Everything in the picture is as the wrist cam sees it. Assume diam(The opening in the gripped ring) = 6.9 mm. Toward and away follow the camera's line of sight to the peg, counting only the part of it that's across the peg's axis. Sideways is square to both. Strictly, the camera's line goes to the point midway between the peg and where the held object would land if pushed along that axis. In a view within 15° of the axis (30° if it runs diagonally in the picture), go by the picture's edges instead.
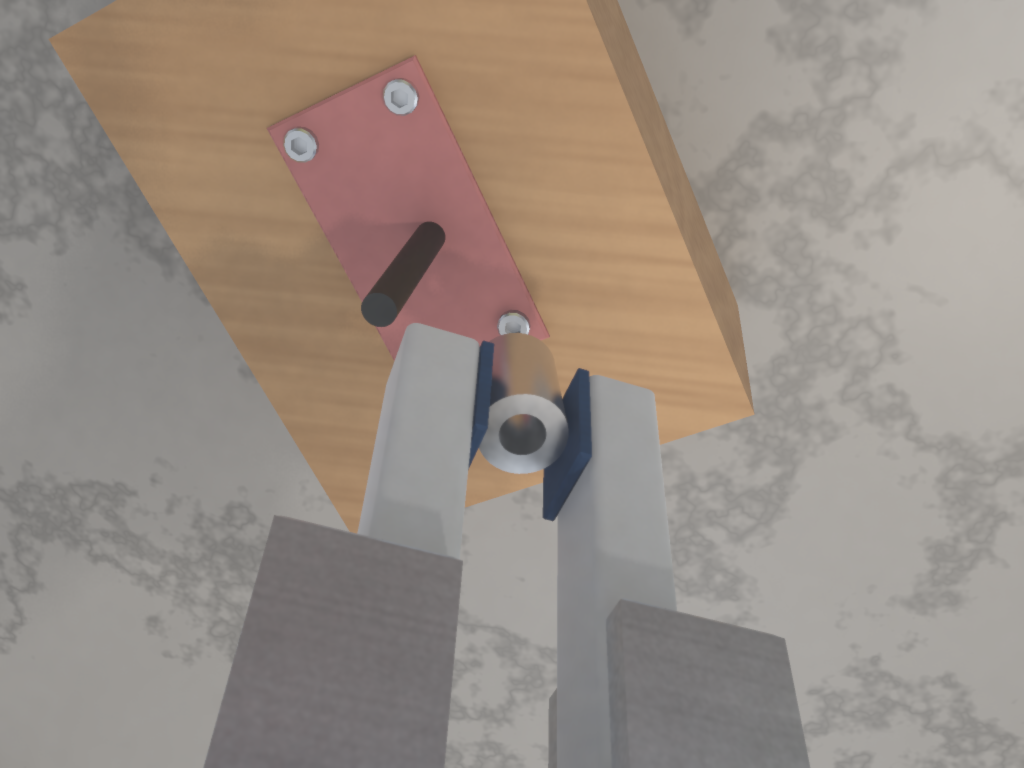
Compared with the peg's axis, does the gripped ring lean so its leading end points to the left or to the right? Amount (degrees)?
11° left
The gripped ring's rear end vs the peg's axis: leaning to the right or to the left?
Right
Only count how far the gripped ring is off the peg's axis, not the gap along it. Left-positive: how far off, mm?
-24 mm
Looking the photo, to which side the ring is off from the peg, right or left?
Right
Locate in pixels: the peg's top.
(378, 310)
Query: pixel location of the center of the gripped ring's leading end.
(514, 369)
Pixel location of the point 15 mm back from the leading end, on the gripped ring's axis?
(520, 414)
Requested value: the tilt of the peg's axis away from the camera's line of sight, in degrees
27
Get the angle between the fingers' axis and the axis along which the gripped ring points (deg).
15
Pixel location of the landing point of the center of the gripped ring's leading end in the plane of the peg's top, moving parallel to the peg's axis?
(517, 359)
